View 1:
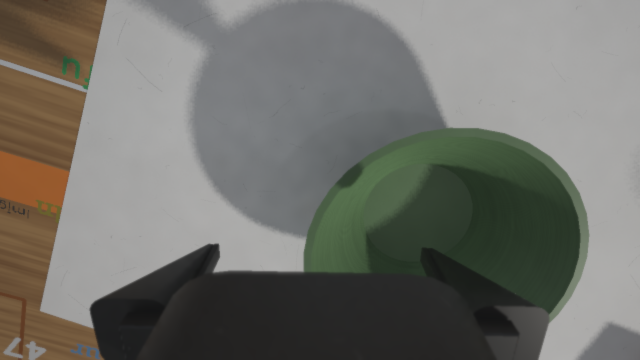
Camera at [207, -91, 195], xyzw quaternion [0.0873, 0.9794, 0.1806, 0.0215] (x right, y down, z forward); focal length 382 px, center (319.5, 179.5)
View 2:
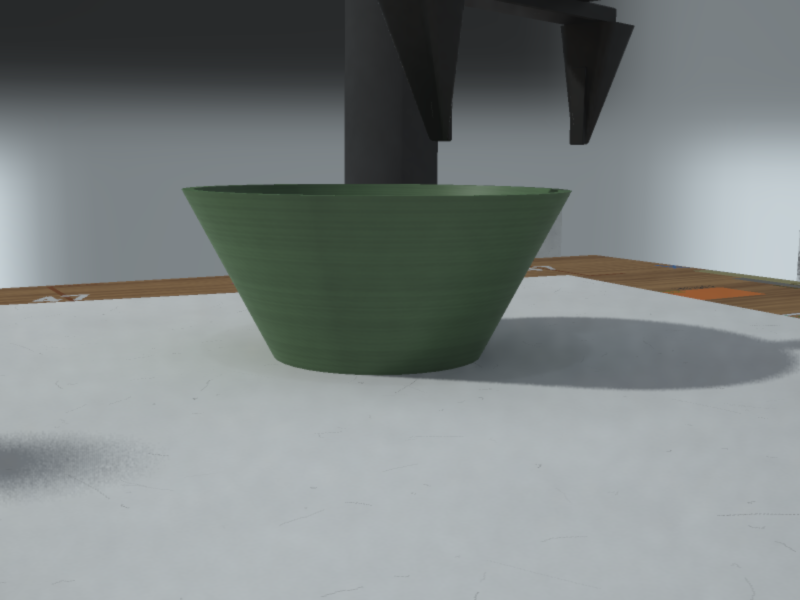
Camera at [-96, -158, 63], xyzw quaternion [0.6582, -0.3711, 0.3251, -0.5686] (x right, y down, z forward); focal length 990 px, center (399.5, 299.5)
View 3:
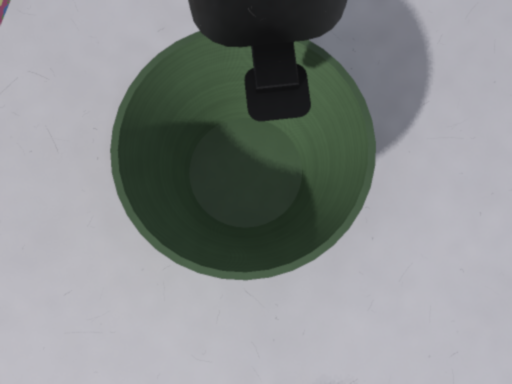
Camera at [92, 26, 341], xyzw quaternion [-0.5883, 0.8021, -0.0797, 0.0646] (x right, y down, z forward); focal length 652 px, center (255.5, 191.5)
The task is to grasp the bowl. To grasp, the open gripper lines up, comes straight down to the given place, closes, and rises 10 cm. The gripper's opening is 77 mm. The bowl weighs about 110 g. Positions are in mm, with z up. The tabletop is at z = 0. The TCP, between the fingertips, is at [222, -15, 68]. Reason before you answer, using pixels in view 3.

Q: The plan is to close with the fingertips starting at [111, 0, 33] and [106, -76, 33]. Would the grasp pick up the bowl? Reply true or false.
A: Open fingertips: [302, 270] and [458, 232]
Their height above the table: 33 mm
Way in: a finger hits the bowl at [300, 261].
Answer: false
